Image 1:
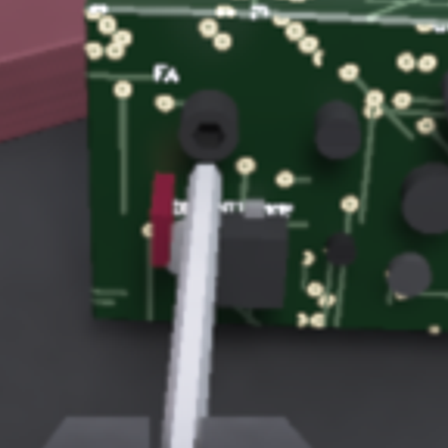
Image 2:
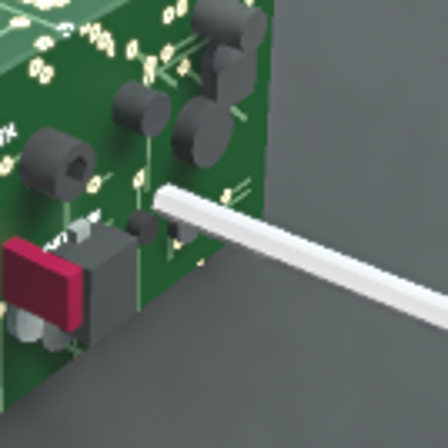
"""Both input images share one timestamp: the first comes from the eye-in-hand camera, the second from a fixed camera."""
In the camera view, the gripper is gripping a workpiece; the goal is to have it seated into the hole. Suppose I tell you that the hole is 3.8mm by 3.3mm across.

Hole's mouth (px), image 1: [208, 136]
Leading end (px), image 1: [205, 176]
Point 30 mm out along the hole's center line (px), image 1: [201, 301]
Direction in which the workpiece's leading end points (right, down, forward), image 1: [0.08, -0.54, 0.84]
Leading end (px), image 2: [161, 199]
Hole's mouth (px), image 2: [75, 172]
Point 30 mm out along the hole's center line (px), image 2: [326, 284]
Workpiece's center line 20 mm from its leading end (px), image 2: [332, 269]
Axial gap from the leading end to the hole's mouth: 10.9 mm
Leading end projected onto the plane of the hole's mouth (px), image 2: [74, 161]
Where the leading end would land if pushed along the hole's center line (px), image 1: [208, 124]
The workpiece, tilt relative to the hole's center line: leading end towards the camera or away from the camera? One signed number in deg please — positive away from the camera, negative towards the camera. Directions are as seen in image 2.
2.3
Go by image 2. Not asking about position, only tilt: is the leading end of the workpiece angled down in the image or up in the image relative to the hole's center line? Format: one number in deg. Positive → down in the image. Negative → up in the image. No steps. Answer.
1.2
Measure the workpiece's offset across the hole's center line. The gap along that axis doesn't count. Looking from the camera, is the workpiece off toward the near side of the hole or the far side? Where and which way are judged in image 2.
Near side
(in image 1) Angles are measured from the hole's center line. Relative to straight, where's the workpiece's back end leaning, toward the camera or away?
It's leaning toward the camera.
